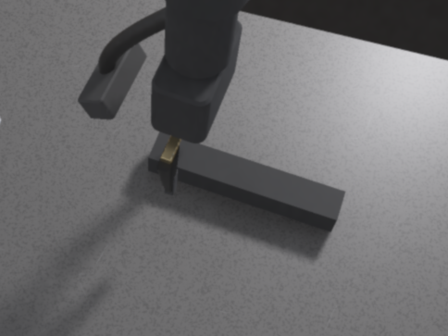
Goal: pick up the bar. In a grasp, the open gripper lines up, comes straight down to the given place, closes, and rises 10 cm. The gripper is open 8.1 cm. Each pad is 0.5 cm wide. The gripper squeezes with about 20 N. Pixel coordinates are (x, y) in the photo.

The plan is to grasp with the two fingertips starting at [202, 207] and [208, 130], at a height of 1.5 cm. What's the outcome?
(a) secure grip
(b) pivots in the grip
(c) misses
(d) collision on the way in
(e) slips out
a
